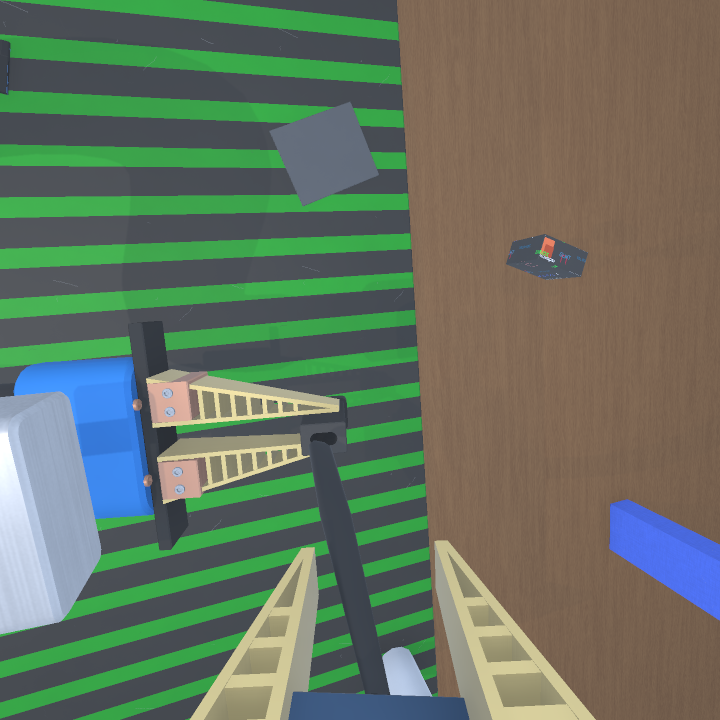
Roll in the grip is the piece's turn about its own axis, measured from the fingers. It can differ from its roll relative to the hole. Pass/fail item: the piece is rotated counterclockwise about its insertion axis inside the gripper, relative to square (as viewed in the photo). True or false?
False

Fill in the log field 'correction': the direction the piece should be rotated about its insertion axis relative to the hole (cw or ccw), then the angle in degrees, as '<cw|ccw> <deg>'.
ccw 19

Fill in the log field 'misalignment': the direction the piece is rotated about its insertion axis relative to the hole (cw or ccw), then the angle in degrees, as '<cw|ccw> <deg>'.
cw 19

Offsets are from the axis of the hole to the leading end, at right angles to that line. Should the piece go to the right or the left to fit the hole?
It should go to the right.

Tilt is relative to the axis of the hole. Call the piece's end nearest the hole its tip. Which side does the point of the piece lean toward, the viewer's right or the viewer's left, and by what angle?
The viewer's left, 8°

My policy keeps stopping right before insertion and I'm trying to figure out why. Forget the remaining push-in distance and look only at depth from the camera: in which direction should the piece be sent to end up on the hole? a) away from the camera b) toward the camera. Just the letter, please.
a

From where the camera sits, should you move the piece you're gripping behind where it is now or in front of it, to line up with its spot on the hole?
Behind

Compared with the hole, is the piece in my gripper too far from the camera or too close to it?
It's too close to the camera.

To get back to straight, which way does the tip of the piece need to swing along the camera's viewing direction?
Away from the camera

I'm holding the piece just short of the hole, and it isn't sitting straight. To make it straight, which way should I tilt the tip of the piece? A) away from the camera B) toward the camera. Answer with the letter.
A

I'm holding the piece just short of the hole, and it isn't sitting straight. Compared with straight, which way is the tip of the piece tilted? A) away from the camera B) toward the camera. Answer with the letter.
B
